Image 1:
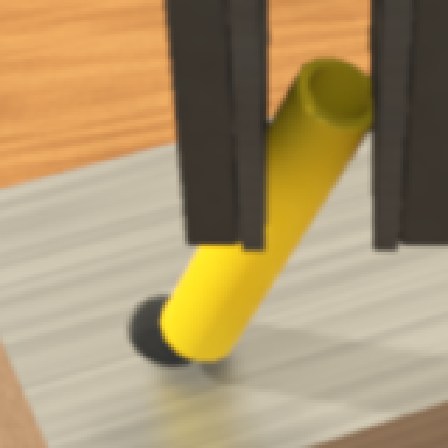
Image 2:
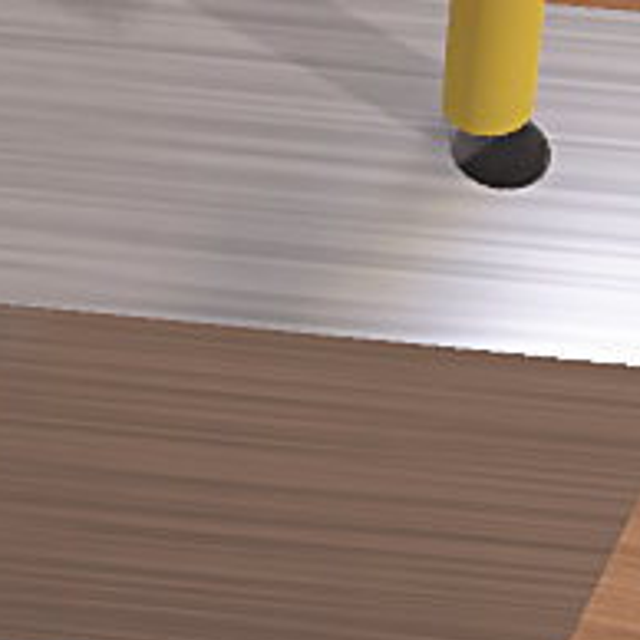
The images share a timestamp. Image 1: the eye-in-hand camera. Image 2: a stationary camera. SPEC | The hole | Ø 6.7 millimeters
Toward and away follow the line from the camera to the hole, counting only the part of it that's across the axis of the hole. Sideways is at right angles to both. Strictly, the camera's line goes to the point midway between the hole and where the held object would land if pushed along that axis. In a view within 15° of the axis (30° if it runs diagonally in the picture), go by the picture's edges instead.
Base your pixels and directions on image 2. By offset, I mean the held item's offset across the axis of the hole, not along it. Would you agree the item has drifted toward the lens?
No

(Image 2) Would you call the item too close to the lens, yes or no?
No

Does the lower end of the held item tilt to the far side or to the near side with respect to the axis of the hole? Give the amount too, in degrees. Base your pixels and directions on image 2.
Near side, 2 degrees

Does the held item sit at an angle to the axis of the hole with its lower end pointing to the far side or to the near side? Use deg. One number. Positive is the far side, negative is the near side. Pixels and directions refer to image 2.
-2
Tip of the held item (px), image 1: [199, 327]
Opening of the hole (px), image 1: [170, 330]
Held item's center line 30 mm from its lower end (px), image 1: [333, 102]
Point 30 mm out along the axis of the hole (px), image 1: [213, 94]
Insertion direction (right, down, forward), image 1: [-0.16, 0.54, 0.83]
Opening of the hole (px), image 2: [499, 149]
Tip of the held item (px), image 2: [487, 103]
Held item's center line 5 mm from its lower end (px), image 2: [492, 52]
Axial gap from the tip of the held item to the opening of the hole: 3 mm
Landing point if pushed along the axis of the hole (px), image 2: [478, 125]
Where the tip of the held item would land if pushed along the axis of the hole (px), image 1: [195, 344]
